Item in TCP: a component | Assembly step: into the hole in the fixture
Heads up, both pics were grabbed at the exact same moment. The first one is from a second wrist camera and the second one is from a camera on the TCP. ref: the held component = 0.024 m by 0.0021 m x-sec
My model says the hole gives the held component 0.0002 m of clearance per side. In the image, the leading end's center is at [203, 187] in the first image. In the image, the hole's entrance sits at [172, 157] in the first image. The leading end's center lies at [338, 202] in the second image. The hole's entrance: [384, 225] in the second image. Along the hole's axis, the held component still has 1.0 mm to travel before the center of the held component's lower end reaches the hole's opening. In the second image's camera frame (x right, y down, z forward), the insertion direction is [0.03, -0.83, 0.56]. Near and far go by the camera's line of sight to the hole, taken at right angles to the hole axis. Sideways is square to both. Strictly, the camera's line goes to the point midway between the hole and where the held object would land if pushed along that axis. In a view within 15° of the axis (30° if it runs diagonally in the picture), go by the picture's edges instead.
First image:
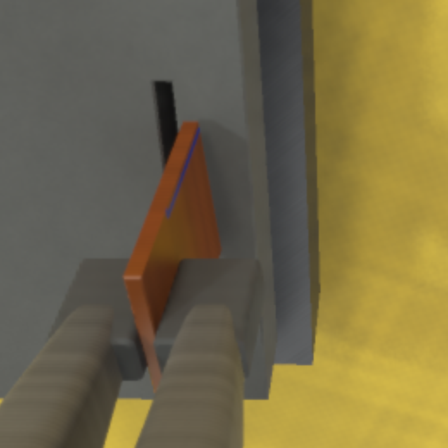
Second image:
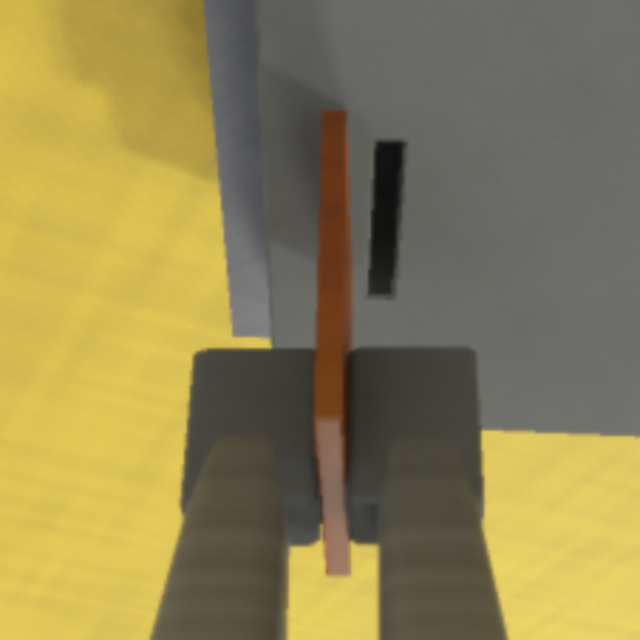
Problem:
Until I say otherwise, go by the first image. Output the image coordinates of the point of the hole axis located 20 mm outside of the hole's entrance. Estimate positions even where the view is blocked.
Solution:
[140, 239]
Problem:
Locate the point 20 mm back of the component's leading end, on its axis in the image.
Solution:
[173, 281]
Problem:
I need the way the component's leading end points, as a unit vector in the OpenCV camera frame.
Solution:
[0.00, -0.60, 0.80]
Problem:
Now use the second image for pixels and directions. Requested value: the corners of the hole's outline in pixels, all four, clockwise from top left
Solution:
[374, 142], [403, 143], [392, 297], [367, 296]
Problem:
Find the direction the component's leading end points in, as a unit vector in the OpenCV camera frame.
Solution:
[0.00, -0.78, 0.62]
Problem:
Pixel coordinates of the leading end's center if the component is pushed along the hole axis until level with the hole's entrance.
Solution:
[339, 193]
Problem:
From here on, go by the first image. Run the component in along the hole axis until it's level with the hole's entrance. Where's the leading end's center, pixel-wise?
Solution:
[204, 184]
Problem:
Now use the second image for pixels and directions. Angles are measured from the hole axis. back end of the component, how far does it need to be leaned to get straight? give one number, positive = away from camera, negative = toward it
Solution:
+4°
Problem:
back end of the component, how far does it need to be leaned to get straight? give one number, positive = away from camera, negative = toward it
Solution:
+4°
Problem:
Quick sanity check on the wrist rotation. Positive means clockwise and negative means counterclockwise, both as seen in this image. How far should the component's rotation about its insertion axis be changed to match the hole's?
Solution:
3°
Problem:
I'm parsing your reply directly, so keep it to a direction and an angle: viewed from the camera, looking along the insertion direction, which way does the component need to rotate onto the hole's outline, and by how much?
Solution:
clockwise 3°
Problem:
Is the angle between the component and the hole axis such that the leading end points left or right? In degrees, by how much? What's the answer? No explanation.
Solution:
2° left
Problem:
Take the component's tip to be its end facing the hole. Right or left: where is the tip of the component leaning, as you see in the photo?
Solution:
left
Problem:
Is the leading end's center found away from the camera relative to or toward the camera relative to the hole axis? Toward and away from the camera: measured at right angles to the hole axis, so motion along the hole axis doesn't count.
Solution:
toward
